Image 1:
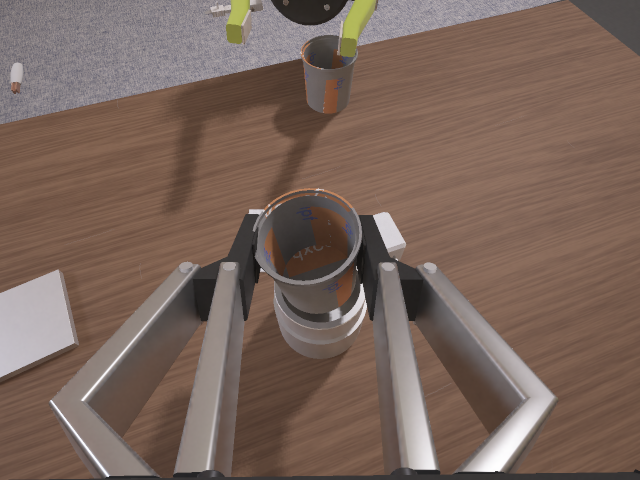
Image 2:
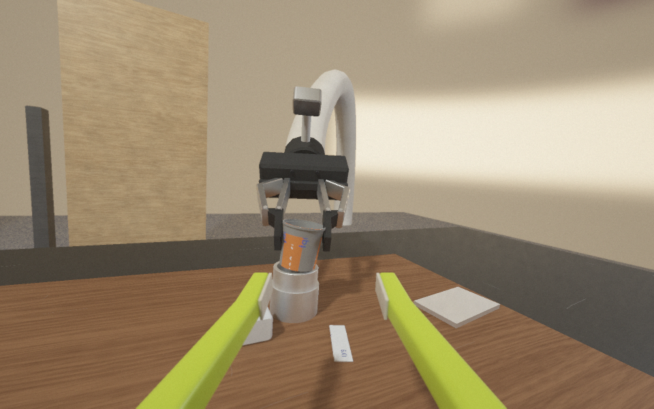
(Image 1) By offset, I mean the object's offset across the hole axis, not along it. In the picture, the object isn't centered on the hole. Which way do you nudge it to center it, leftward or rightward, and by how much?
Rightward, 1.2 mm
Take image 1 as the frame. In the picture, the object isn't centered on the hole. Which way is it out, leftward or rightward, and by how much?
Leftward, 1.2 mm
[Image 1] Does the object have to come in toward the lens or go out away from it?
in
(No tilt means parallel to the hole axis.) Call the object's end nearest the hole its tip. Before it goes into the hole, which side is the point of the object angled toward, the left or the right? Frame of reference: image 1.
It's angled toward the right.
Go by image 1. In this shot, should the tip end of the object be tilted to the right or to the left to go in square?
It should be tilted to the left.
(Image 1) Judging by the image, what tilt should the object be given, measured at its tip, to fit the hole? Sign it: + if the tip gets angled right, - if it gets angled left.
-6°
